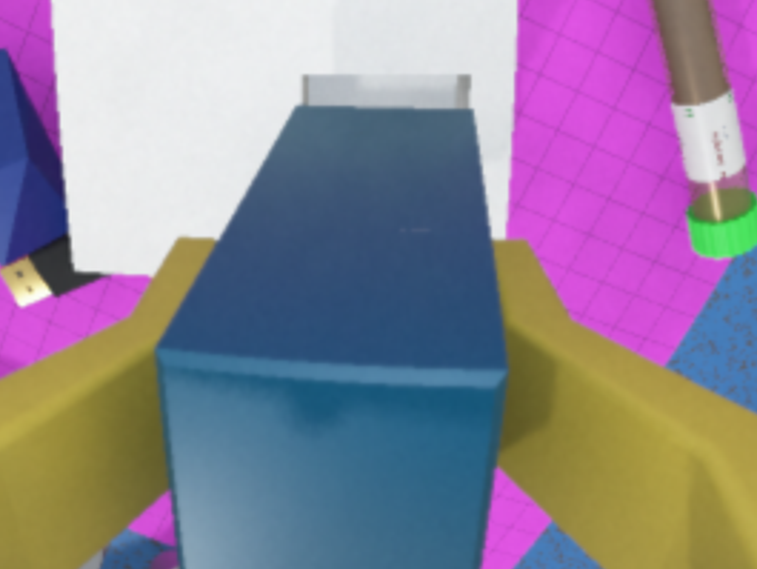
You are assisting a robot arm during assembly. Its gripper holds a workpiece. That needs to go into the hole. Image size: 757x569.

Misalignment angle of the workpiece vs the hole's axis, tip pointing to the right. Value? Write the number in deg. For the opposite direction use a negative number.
5
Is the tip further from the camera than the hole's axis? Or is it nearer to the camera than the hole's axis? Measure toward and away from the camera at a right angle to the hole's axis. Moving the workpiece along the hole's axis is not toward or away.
Further
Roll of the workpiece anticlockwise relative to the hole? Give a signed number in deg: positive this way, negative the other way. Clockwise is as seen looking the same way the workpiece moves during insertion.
0
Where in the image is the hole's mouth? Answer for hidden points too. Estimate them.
(385, 154)
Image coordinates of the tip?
(383, 188)
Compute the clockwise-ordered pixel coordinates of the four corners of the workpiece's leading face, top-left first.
(302, 109), (467, 113), (459, 262), (303, 256)
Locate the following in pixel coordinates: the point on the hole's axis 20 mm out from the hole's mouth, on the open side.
(389, 197)
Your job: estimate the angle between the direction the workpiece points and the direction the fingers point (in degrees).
8 deg
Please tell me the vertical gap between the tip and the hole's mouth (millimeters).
12 mm
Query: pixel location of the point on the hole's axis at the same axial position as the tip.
(387, 178)
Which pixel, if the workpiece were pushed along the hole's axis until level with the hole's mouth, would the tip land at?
(381, 164)
